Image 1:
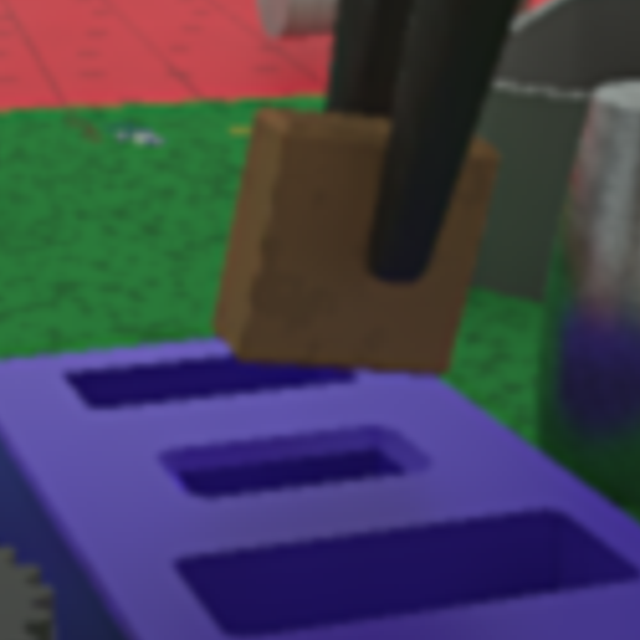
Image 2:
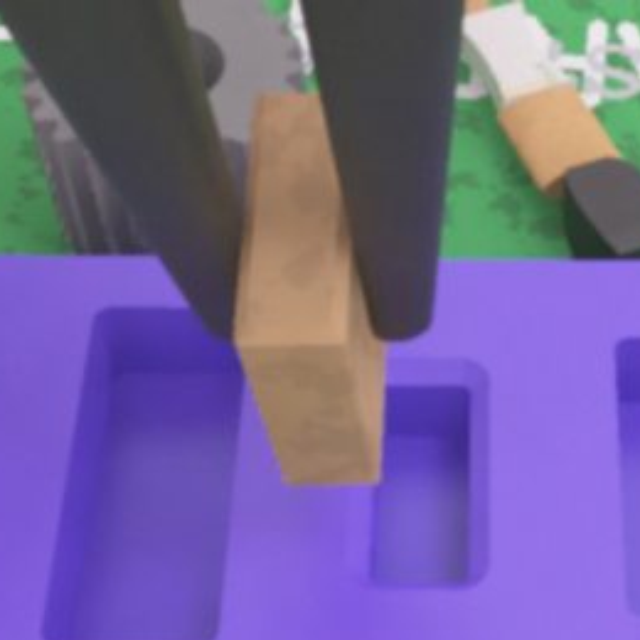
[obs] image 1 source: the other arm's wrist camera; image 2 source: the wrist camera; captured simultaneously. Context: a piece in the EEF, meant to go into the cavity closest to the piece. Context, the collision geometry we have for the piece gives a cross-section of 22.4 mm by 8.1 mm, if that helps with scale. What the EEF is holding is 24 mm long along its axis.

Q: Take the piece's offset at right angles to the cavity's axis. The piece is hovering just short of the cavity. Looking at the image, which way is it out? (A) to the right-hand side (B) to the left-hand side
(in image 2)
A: B
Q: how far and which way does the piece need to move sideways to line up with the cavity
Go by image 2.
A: 7 mm right
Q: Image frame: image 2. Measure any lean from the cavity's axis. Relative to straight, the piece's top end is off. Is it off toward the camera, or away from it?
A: toward
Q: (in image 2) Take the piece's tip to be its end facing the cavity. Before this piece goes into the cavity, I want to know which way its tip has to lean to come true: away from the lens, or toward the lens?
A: Toward the lens
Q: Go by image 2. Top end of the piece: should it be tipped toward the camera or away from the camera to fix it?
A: away
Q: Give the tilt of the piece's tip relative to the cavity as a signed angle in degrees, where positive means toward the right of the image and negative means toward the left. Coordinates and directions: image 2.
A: +4°
